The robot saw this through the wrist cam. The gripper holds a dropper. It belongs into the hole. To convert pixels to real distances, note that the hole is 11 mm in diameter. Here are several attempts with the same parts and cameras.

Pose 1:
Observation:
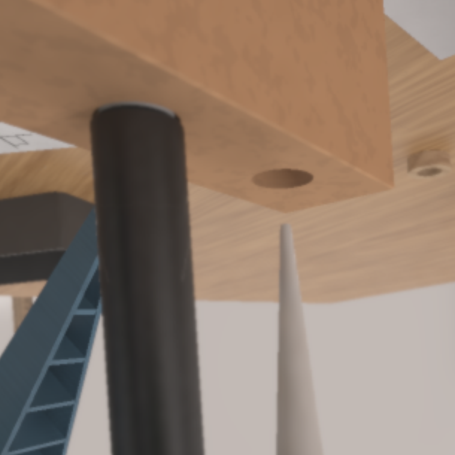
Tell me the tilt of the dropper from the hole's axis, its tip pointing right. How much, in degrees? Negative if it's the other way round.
0
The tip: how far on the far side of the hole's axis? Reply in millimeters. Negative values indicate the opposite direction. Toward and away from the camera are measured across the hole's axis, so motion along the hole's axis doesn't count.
0.0
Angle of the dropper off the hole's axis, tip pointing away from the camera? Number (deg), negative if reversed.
0
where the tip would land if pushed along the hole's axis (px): (282, 179)

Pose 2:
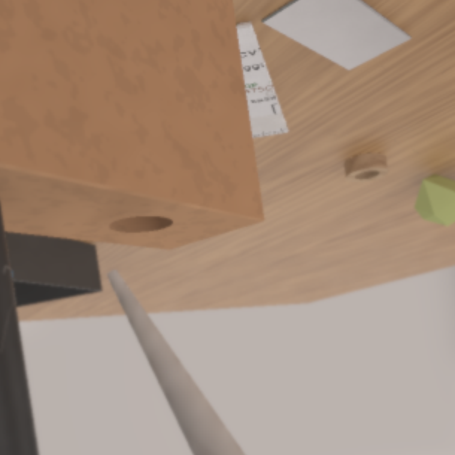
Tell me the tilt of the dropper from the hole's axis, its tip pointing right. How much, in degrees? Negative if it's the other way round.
-21
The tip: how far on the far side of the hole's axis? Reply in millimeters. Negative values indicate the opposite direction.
-2.0
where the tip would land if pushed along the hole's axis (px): (104, 224)

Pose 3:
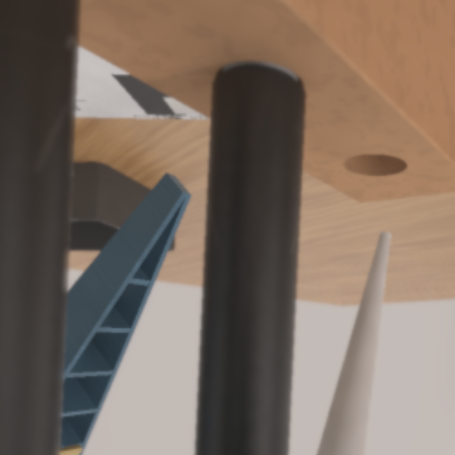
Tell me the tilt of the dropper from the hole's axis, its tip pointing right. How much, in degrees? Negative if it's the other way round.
9
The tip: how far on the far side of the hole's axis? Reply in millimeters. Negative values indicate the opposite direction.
3.9
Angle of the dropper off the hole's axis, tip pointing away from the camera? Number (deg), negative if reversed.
1
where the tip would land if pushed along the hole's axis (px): (388, 173)

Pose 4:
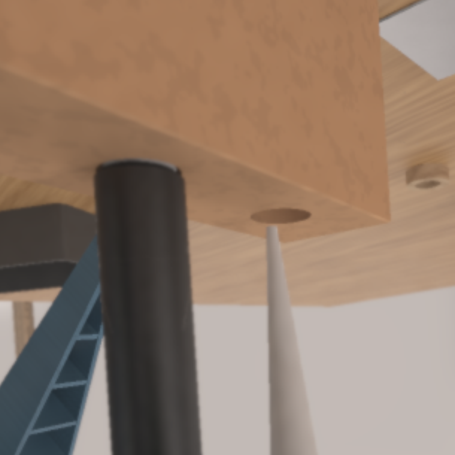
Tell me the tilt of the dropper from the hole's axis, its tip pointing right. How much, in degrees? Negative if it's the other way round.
-2
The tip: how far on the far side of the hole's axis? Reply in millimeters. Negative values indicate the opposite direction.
-1.4
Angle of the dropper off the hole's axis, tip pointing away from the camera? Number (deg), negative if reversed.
1
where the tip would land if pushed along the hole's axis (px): (270, 214)

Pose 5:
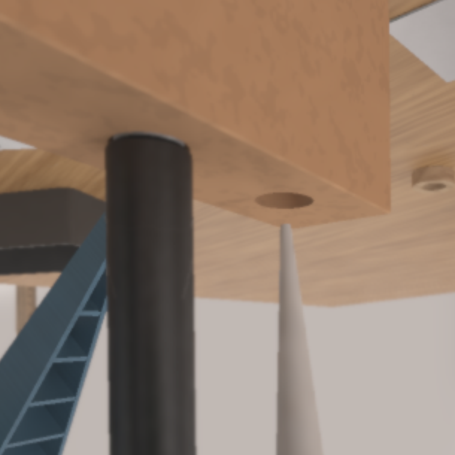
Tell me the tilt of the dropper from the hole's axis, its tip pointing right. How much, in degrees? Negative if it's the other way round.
-3
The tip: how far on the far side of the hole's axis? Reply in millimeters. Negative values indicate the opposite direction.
-5.5
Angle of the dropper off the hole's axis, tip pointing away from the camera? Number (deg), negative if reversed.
0
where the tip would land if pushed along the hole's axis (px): (285, 192)

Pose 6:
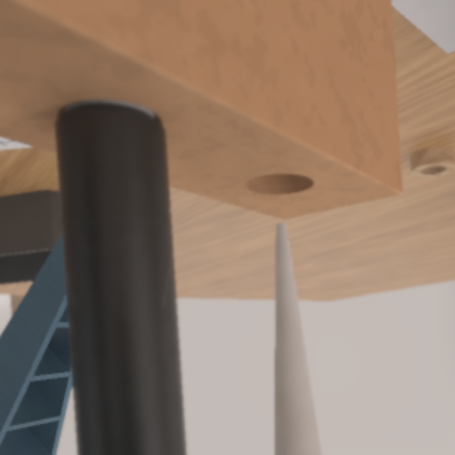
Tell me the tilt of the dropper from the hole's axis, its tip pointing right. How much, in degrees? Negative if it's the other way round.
-1
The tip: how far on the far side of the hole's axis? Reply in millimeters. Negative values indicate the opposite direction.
9.5
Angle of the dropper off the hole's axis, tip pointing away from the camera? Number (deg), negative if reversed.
0
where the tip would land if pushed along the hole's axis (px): (279, 200)

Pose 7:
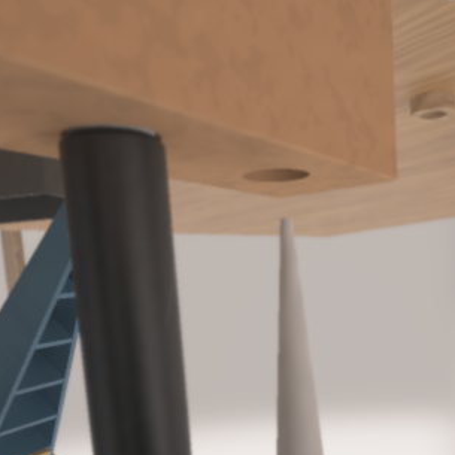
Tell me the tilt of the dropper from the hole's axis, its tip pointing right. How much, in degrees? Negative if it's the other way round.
0
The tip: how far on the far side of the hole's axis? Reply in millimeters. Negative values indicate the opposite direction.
-0.9
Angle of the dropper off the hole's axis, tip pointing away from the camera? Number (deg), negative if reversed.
0
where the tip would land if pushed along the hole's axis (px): (283, 174)

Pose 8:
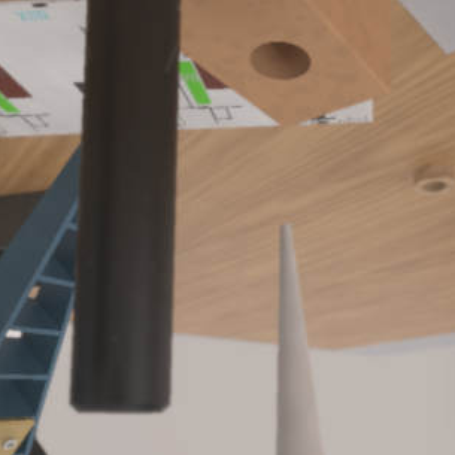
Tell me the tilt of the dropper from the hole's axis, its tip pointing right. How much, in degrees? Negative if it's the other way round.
-4
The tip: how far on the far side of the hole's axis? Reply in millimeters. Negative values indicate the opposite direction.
1.1
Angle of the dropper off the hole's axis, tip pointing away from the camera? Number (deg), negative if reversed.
-6
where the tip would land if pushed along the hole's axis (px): (286, 65)
